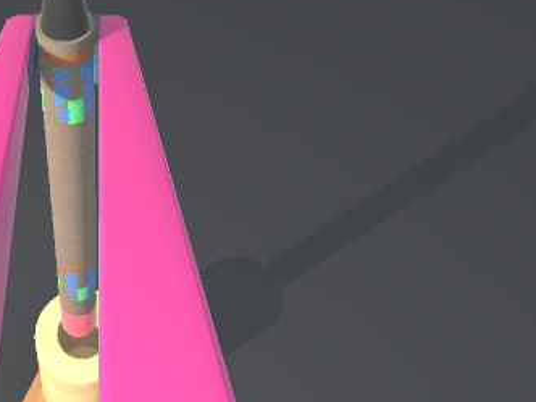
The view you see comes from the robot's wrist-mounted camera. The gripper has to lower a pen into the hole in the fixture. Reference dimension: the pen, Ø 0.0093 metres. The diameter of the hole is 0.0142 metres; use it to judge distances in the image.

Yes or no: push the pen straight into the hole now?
Yes. It's lined up and straight, so guide it straight in.
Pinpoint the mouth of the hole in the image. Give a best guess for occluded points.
(82, 333)
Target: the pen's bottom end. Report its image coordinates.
(79, 321)
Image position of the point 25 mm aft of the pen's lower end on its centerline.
(77, 277)
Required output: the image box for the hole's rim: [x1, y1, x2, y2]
[57, 308, 107, 359]
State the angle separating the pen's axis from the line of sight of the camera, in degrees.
23.1 degrees
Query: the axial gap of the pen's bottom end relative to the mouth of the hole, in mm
10.9 mm
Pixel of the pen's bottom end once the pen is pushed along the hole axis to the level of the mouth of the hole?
(80, 337)
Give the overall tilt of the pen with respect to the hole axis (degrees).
0.1 degrees
